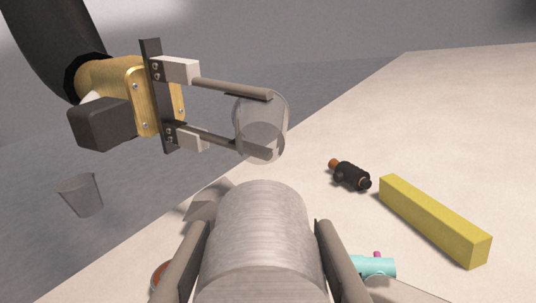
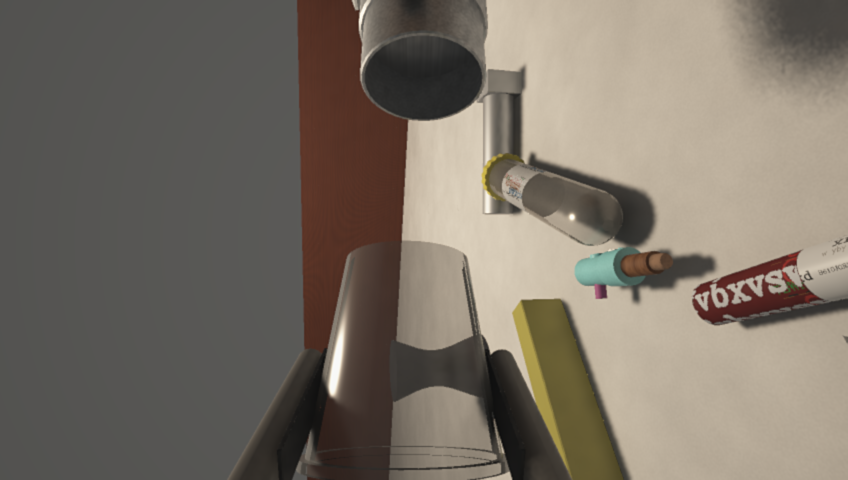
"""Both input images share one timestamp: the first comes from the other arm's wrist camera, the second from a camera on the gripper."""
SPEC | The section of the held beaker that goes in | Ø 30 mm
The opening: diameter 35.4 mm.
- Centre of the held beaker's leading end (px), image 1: [260, 144]
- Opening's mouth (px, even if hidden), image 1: [262, 214]
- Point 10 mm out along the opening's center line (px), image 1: [262, 199]
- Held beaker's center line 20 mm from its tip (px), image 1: [260, 130]
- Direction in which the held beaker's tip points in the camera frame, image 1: [0.01, 0.49, -0.87]
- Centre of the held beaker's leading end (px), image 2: [407, 262]
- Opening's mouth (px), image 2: [423, 82]
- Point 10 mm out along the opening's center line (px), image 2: [423, 110]
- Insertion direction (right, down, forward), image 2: [0.00, -0.93, 0.36]
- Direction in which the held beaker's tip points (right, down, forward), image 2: [0.00, -0.93, 0.36]
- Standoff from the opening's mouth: 57.6 mm
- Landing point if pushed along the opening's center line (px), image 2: [410, 78]
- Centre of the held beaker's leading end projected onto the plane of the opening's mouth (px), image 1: [258, 208]
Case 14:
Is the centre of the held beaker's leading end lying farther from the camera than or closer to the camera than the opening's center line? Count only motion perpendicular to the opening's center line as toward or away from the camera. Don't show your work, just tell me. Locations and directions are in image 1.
Closer
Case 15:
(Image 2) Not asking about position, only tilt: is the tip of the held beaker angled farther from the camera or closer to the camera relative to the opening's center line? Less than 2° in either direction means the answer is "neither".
neither
